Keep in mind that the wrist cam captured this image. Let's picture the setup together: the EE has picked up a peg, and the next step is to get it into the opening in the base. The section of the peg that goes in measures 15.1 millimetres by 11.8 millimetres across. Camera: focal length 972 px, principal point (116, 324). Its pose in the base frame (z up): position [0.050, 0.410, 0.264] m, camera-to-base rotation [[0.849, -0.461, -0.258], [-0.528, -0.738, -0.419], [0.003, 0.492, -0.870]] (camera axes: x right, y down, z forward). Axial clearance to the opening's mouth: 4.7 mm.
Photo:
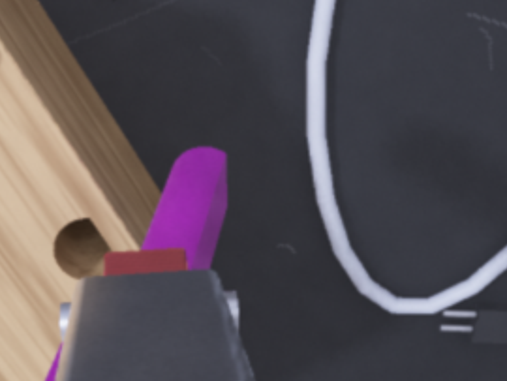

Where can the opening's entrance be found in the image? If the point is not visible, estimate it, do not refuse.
(87, 250)
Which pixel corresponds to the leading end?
(207, 177)
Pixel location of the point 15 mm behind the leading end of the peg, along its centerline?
(195, 214)
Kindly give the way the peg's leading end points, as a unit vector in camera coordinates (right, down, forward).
[0.23, -0.61, 0.76]
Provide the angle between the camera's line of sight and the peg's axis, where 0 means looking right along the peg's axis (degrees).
30.6
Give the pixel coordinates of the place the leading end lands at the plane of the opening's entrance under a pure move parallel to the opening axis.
(205, 169)
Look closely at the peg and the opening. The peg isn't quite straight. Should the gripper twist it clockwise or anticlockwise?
anticlockwise
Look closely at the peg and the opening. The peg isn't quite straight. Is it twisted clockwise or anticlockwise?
clockwise
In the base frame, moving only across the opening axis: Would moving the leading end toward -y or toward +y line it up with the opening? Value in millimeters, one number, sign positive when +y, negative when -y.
-2.8
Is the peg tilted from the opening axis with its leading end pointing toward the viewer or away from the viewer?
Toward
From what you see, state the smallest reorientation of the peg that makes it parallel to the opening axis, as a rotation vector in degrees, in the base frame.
[0, 16, 0]
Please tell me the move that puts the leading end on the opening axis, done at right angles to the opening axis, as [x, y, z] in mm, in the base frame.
[-31.9, -2.8, 0.0]
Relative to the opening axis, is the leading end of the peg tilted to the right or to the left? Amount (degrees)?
14.2° right
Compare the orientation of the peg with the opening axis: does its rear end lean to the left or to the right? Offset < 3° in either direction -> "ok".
Left
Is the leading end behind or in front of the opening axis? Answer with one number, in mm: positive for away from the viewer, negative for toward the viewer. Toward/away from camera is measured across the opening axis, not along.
-17.0
